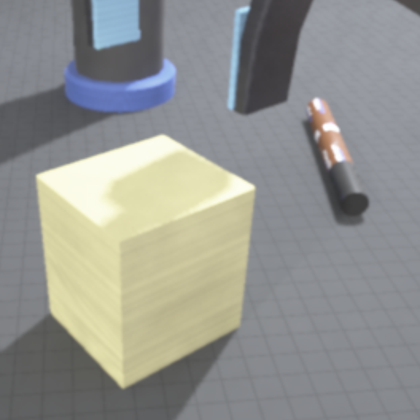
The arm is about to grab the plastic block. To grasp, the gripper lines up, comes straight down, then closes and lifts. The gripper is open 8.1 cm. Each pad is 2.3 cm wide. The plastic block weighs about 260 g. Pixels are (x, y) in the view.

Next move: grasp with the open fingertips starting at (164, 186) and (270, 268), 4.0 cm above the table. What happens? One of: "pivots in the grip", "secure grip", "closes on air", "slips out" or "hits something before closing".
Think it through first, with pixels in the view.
Way in: clear.
The fingers overlap it by 3.3 cm from their tips.
Width at the pads: 6.0 cm
Once gripped, the pads press on it head-on.
Weight: about 260 g
Center of mass: (144, 255), 3.2 cm horizontally from the middle of where it's gripped
The pads can hold that.
Answer: secure grip
